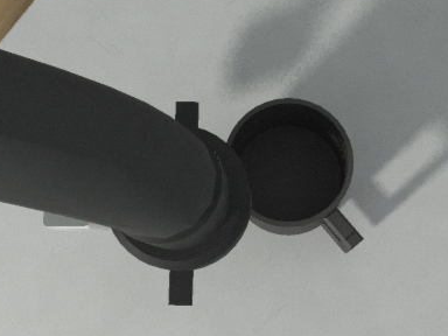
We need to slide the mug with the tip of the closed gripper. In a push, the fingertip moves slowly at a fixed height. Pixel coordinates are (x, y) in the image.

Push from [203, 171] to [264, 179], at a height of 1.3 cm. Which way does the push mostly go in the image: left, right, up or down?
right

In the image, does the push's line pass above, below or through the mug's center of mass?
Through it

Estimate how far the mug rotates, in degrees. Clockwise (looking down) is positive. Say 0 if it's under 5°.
0
